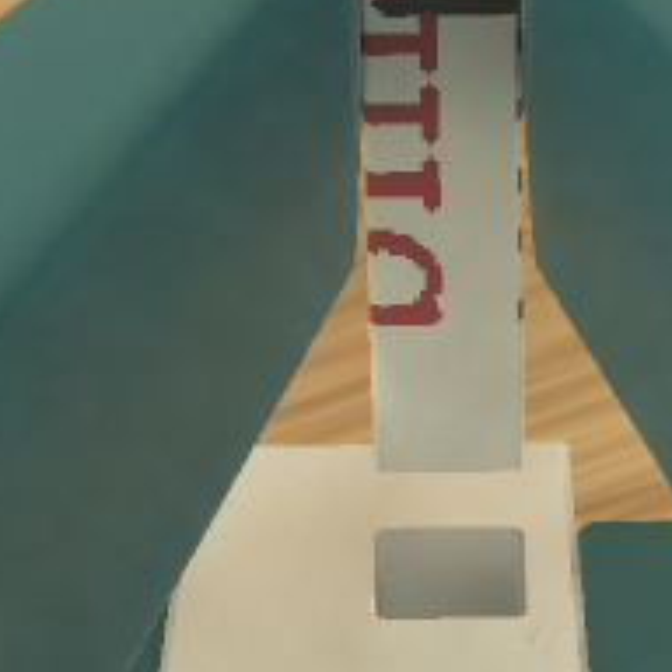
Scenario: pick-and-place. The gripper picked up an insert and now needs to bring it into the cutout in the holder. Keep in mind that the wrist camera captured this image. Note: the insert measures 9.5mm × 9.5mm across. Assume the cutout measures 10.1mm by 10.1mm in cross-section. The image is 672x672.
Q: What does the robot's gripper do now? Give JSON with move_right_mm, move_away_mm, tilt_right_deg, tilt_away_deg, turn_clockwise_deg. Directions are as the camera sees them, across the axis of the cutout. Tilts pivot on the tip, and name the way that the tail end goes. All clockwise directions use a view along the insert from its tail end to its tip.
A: {"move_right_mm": 0.0, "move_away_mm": 0.0, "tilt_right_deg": 0, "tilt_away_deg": 0, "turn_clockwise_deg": 0}
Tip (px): (448, 431)
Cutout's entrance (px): (450, 571)
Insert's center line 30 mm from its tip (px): (440, 7)
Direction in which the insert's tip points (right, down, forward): [0.02, 0.92, 0.39]
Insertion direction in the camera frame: [0.02, 0.92, 0.39]
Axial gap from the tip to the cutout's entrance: 11 mm
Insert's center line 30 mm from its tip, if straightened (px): (440, 7)
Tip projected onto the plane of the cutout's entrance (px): (450, 571)
